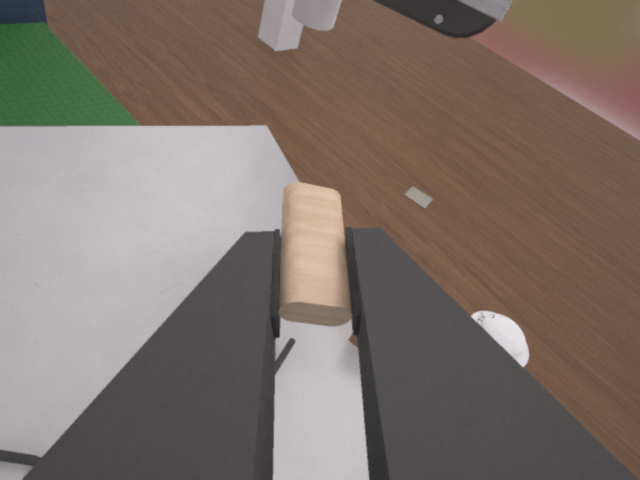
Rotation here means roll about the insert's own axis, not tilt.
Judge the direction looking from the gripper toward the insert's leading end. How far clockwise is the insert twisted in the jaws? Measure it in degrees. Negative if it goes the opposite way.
17
